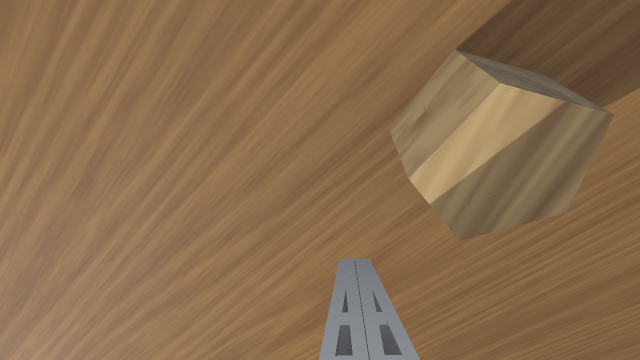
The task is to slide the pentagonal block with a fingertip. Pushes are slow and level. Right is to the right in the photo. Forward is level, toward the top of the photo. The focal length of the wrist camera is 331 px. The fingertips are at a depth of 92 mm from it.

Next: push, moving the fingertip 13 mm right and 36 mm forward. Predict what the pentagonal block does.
It slides, and turns clockwise by about 30° (seen from above).

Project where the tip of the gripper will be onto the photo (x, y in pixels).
[422, 167]

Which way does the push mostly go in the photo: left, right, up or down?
up

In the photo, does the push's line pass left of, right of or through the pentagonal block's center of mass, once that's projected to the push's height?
Left of it
